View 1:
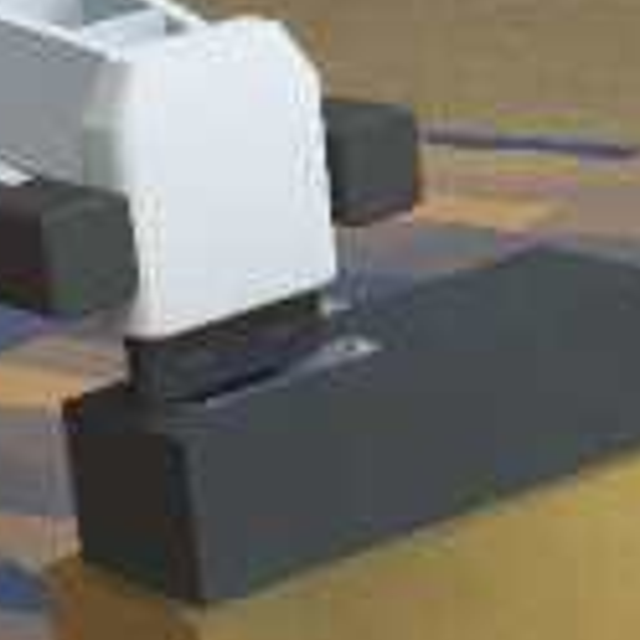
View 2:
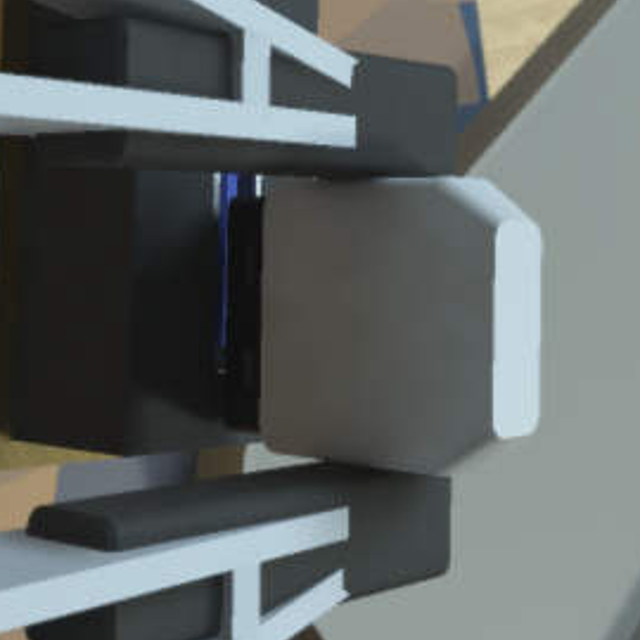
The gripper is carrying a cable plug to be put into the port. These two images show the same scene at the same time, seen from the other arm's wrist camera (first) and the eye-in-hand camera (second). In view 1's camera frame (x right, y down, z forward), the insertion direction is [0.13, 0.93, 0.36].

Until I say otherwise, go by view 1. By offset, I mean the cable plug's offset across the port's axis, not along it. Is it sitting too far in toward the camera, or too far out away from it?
Too far in toward the camera

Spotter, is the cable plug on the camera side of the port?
Yes

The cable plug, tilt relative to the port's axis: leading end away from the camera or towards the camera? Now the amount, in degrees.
0 deg

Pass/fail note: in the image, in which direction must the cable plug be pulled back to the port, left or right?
Right

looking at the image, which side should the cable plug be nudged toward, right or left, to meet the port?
right
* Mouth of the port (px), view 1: [275, 372]
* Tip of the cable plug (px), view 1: [229, 376]
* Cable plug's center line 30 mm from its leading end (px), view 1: [197, 91]
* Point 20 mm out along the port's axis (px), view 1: [255, 187]
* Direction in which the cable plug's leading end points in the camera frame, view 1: [0.13, 0.93, 0.36]
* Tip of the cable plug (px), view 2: [240, 312]
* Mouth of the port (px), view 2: [235, 253]
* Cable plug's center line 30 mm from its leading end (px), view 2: [470, 325]
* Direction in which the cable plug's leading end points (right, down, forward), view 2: [-0.82, 0.01, 0.57]
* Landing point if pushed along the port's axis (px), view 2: [232, 312]
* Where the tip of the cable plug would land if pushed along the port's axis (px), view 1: [230, 387]

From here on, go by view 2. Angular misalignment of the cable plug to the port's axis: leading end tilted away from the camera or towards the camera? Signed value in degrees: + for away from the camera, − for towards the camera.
0

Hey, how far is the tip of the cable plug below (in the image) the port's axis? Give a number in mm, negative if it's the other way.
5.8
